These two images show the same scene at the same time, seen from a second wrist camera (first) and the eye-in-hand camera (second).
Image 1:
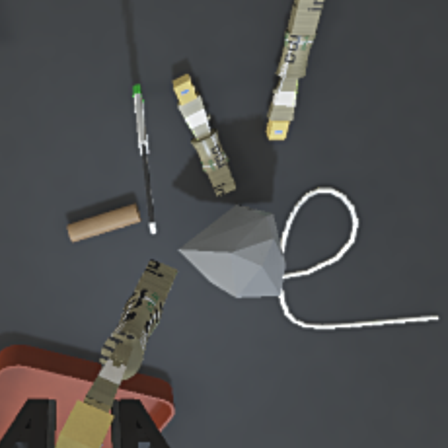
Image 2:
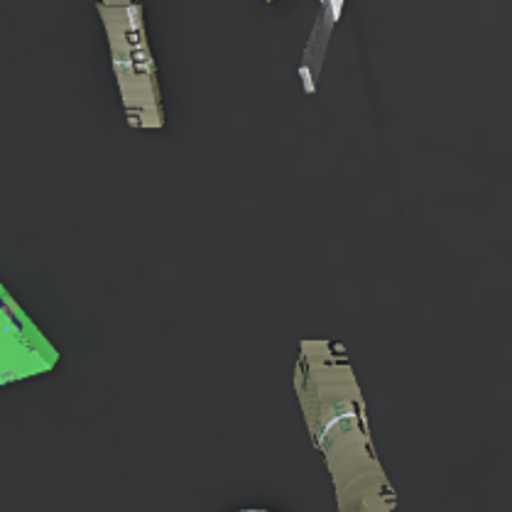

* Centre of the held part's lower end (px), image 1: [157, 280]
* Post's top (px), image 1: [152, 228]
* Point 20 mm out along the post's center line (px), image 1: [156, 258]
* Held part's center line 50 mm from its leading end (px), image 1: [111, 378]
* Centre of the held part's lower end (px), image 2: [316, 361]
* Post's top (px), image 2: [306, 81]
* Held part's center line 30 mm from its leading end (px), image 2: [353, 467]
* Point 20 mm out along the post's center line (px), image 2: [297, 110]
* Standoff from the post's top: 71.3 mm
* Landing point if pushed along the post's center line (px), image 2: [340, 213]
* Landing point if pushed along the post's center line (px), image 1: [144, 157]
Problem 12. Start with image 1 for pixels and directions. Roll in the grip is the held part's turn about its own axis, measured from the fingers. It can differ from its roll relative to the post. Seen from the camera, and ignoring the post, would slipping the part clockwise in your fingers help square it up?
No
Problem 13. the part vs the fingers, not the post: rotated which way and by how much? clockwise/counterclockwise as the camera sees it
clockwise, 15°
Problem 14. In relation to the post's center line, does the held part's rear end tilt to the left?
Yes
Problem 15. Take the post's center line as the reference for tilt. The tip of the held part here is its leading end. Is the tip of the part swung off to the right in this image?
Yes.
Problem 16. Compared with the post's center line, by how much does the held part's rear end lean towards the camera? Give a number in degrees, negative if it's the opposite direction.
+14
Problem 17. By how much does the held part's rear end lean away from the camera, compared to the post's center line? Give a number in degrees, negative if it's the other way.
-14
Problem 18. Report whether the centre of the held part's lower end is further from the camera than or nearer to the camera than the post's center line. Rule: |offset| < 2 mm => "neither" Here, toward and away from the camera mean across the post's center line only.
Nearer
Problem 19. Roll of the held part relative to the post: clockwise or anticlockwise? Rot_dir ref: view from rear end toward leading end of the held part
Clockwise
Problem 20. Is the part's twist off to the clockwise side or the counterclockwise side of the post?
clockwise
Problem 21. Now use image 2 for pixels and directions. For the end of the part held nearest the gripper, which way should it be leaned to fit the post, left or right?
left
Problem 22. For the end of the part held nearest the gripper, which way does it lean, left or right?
right
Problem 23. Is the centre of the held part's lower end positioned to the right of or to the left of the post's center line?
Right
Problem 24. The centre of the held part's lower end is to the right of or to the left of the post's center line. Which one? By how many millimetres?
Right, 15.8 mm
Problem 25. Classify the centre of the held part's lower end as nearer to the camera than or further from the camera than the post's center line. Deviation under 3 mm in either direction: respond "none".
Further
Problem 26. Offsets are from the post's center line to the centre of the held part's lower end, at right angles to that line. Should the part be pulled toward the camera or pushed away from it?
pulled
